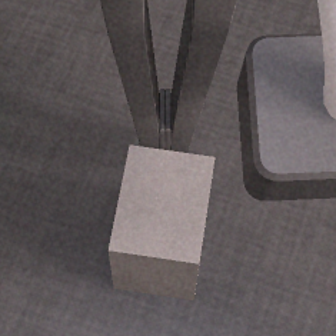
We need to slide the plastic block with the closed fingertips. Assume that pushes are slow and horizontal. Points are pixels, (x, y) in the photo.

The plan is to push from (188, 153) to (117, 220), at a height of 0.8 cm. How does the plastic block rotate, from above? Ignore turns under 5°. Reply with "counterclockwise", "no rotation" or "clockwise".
counterclockwise
